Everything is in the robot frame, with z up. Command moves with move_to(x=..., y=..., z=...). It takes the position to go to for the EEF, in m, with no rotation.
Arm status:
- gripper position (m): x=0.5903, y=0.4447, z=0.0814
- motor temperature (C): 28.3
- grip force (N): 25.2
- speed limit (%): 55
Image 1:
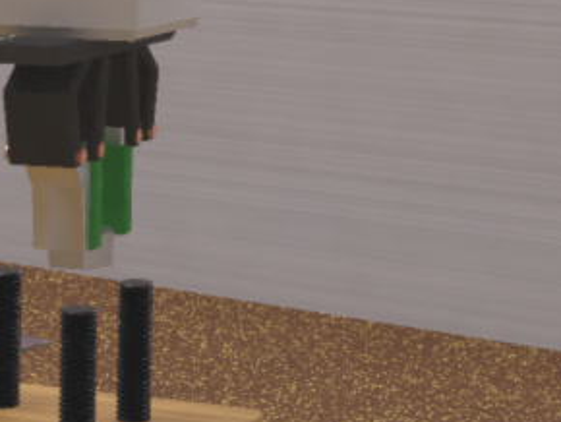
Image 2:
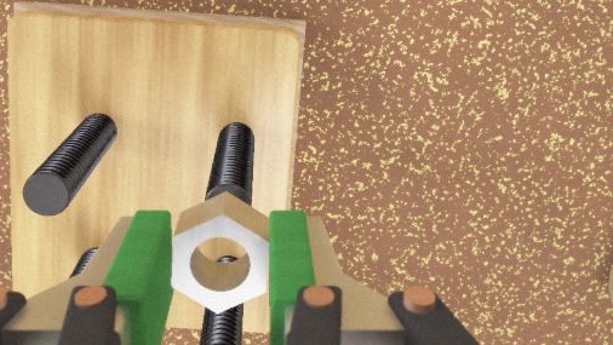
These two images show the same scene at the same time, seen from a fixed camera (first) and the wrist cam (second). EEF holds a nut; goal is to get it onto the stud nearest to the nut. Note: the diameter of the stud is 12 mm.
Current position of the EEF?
x=0.5903, y=0.4447, z=0.0814
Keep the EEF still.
move_to(x=0.5903, y=0.4447, z=0.0814)
